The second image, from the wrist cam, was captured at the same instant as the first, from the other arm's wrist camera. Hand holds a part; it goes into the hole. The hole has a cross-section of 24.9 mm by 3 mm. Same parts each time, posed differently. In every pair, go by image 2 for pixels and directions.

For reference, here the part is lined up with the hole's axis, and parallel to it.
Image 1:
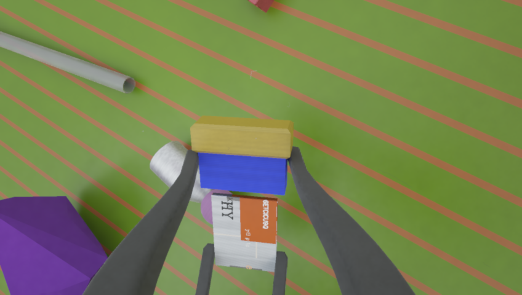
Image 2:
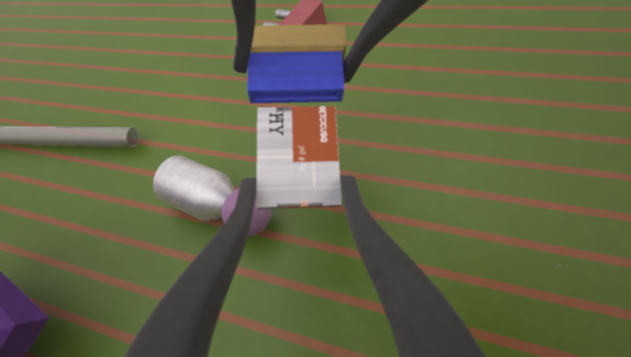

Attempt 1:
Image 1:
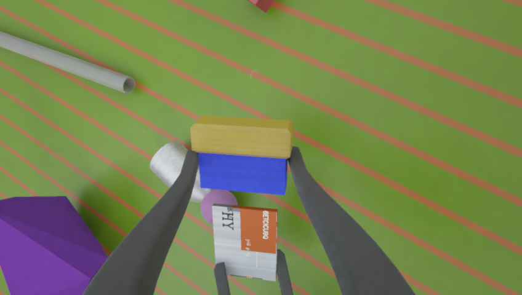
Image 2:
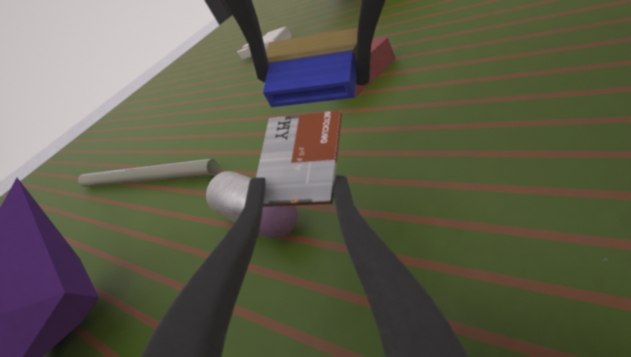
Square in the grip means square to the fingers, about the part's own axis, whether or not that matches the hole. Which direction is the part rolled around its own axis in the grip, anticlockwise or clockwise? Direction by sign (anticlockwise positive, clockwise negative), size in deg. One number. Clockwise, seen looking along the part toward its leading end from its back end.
18
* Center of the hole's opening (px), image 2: (308, 95)
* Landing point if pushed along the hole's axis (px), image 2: (308, 95)

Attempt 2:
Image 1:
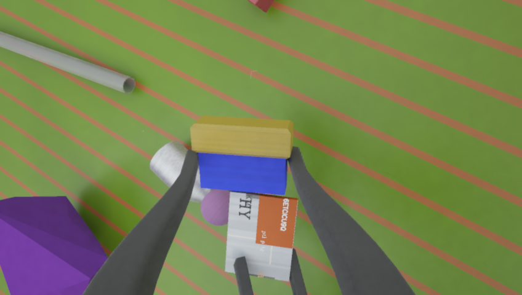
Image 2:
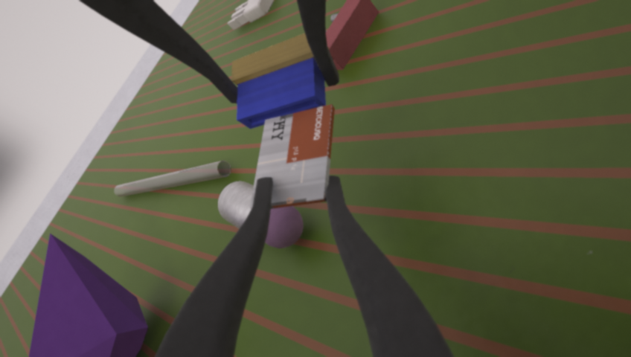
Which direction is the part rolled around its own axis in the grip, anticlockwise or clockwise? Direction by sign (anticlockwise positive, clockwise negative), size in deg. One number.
28
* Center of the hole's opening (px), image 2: (280, 113)
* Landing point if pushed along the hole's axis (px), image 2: (298, 106)

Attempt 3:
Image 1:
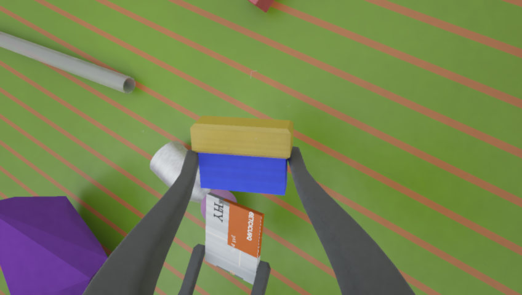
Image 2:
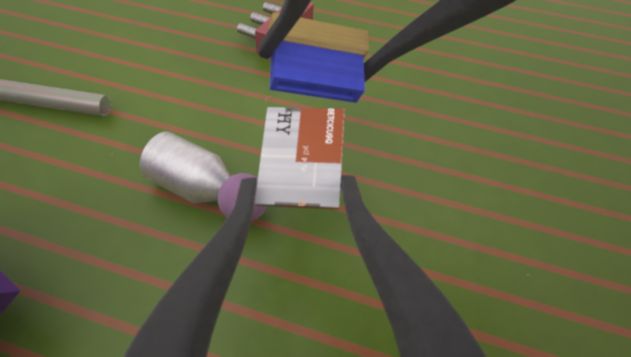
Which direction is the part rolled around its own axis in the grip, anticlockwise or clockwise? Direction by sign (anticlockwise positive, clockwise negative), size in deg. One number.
6
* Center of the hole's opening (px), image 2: (317, 90)
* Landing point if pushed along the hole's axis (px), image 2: (306, 88)
